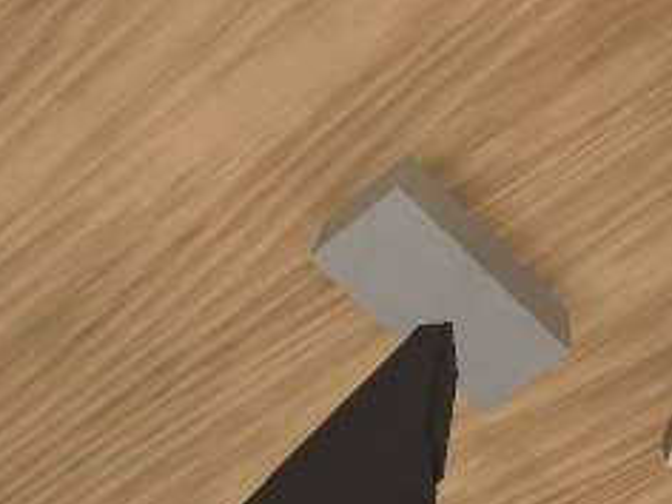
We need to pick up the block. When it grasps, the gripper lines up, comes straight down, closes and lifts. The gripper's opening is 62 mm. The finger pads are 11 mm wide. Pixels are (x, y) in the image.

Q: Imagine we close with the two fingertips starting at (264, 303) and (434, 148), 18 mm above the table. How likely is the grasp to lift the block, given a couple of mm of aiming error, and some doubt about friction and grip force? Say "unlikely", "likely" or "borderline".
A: borderline
